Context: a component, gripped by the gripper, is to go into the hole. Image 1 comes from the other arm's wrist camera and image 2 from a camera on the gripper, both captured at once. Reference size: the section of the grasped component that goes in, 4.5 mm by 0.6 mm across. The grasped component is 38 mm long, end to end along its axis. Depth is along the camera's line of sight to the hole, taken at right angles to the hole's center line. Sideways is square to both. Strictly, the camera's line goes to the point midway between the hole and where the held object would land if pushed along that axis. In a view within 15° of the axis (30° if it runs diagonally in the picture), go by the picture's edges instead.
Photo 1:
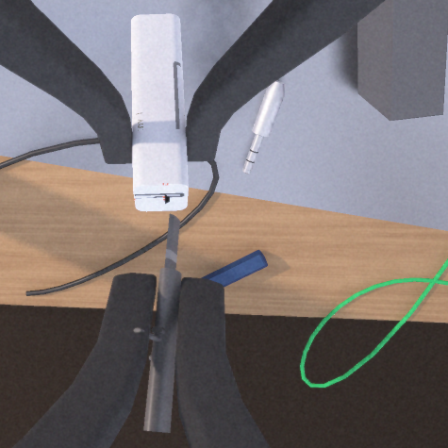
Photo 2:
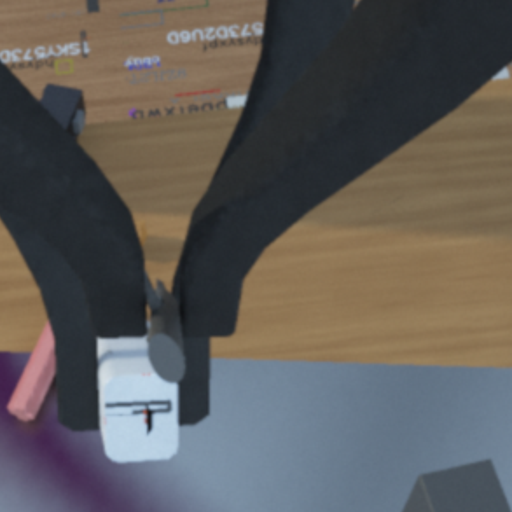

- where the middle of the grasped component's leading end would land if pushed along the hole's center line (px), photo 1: (172, 147)
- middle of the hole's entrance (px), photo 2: (149, 420)

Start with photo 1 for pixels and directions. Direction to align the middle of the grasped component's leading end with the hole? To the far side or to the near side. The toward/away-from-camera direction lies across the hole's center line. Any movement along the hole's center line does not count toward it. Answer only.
far side

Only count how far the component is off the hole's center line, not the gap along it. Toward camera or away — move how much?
26 mm away from the camera.
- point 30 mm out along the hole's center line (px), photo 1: (171, 324)
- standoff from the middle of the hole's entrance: 15 mm
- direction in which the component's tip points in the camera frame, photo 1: [0.09, -0.94, 0.34]
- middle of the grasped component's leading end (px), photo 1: (175, 217)
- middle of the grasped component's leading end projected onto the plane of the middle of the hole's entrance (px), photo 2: (153, 272)
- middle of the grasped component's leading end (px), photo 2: (164, 290)

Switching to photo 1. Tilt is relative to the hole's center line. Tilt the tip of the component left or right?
Left

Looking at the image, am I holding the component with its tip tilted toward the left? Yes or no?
No

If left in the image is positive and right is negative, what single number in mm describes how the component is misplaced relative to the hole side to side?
-2 mm

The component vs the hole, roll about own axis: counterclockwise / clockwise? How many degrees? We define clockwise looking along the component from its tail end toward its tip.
counterclockwise, 23°

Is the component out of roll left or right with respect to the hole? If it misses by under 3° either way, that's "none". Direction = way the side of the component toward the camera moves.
left
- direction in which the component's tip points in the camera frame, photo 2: [0.00, -0.37, 0.93]
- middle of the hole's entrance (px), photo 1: (167, 199)
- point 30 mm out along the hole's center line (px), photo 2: (171, 487)
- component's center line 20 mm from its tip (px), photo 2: (165, 322)

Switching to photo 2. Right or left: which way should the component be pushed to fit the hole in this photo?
It should be pushed to the left.
